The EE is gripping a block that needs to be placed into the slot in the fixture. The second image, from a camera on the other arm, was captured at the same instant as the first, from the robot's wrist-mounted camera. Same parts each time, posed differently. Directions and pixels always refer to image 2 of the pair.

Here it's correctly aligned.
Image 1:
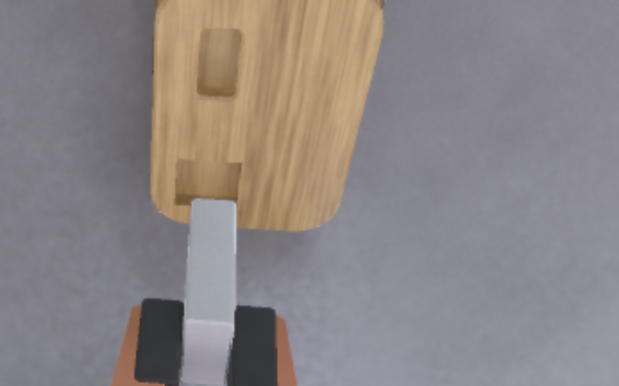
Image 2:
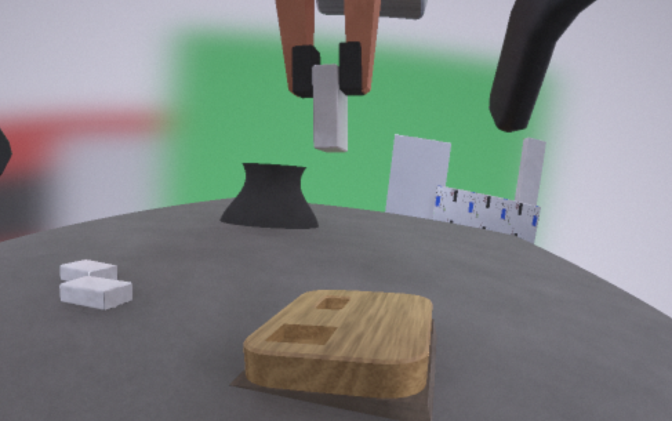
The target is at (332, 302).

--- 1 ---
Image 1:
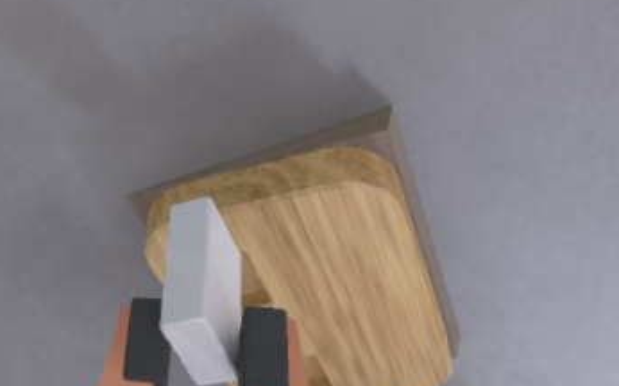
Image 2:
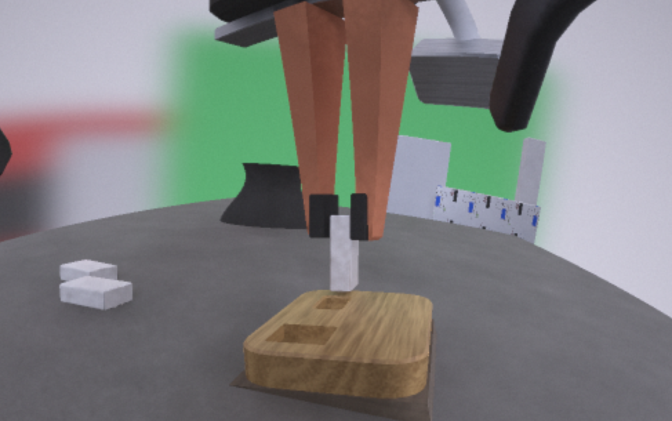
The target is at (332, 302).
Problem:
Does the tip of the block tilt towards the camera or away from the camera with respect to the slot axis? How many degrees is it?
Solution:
towards, 2°
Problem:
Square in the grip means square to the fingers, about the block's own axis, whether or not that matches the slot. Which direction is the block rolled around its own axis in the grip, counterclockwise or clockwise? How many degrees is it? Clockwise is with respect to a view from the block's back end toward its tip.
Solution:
counterclockwise, 24°
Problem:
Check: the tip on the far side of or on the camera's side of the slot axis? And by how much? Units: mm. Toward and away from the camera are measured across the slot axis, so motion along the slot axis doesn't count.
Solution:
far side, 16.1 mm

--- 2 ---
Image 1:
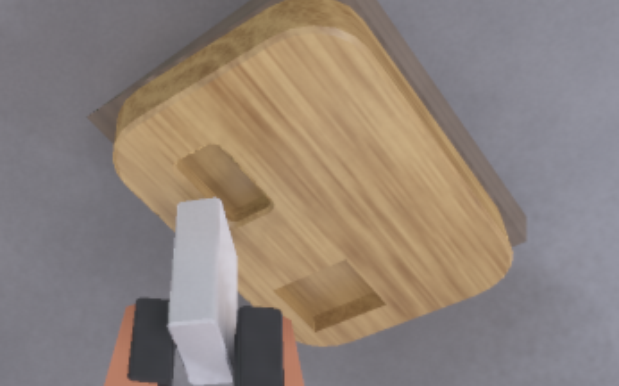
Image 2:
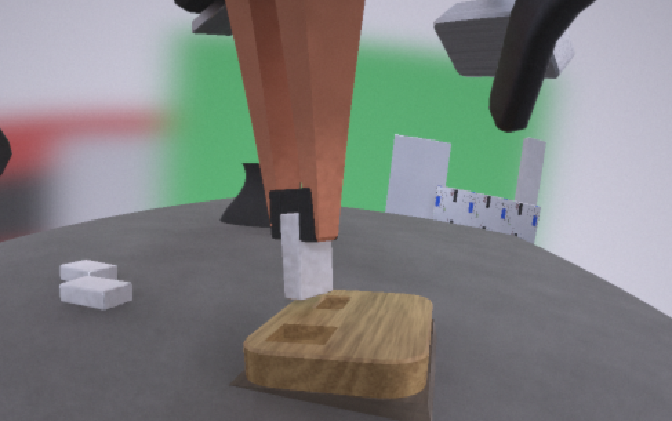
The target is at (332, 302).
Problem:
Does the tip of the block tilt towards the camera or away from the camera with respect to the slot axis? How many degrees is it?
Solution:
0°
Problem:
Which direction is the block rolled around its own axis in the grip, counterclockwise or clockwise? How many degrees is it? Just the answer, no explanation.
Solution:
counterclockwise, 16°
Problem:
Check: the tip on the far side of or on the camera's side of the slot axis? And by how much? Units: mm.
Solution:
camera's side, 2.8 mm

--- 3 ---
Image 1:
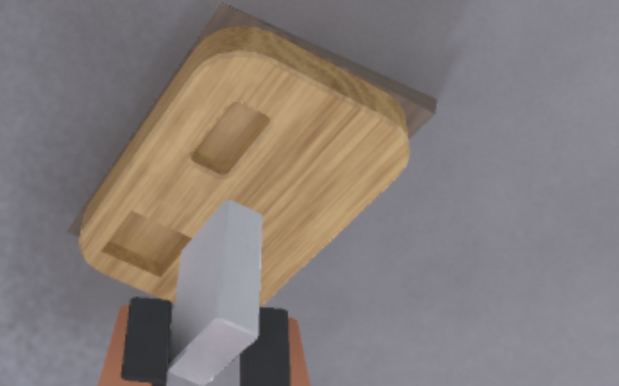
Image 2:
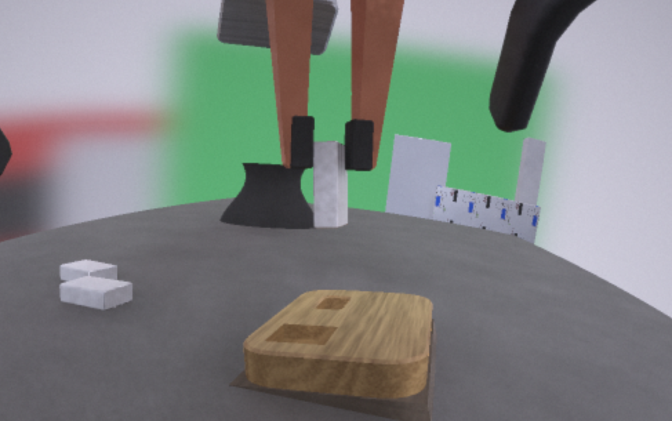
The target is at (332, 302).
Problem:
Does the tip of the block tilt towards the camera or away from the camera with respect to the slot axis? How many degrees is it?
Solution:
0°
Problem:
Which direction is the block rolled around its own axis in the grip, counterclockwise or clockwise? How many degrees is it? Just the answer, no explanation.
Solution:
clockwise, 27°
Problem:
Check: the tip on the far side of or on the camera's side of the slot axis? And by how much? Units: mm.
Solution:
camera's side, 0.5 mm

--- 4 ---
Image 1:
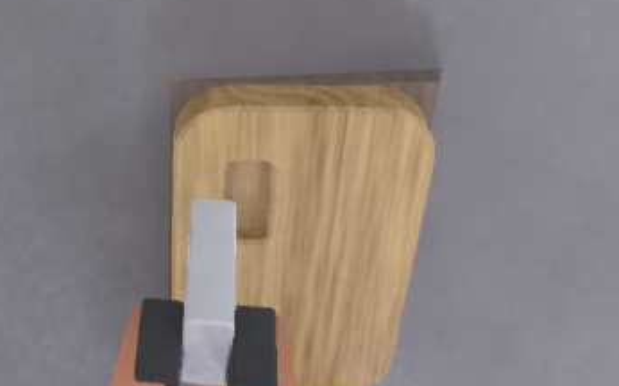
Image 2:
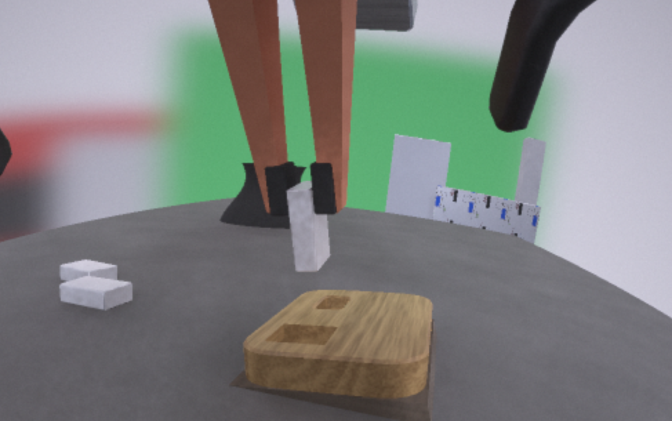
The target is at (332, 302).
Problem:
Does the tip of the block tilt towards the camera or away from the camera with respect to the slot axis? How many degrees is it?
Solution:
away, 10°
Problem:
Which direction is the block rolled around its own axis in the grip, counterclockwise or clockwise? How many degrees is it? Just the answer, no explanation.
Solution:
0°
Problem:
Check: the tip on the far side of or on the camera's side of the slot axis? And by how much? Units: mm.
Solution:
far side, 3.5 mm
